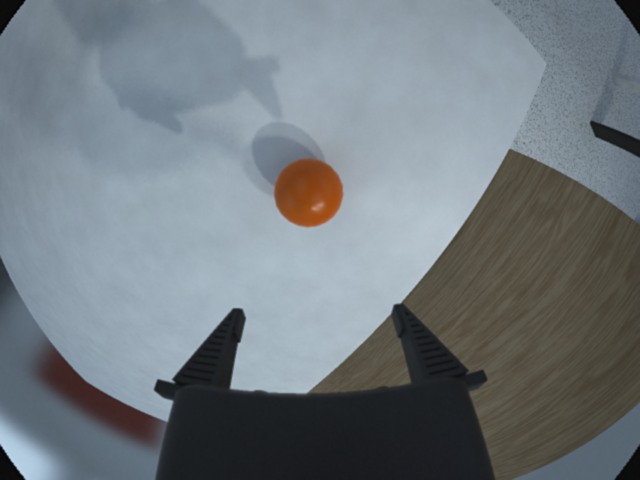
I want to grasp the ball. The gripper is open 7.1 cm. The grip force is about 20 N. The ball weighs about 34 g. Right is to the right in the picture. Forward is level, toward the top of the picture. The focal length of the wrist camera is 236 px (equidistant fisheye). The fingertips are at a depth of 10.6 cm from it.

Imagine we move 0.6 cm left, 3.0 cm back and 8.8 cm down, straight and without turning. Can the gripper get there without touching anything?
Yes.

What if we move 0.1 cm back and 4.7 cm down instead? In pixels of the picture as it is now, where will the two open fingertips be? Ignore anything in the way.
(260, 256) and (372, 253)

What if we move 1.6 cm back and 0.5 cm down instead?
(252, 325) and (383, 321)

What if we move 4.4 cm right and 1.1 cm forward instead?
(338, 297) and (473, 285)

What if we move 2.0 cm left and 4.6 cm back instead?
(230, 356) and (343, 358)
